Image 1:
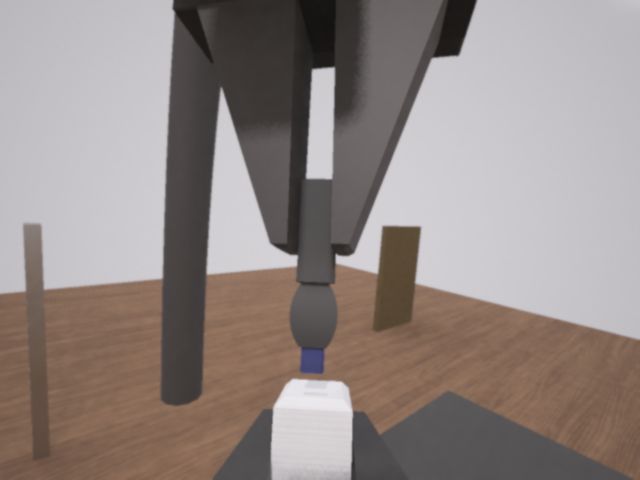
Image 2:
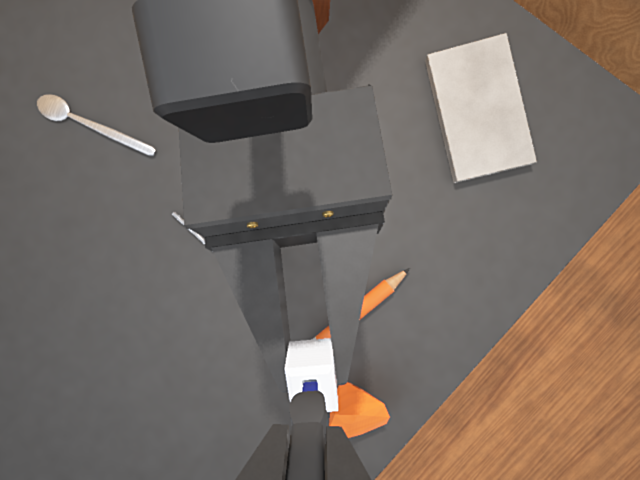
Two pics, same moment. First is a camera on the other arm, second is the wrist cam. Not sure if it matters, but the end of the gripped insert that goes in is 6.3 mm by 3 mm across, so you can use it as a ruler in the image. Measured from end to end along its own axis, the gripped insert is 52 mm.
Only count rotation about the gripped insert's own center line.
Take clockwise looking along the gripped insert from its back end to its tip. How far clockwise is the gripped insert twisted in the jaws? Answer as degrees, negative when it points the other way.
-8
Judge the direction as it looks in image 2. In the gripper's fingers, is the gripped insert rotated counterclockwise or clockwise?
Counterclockwise
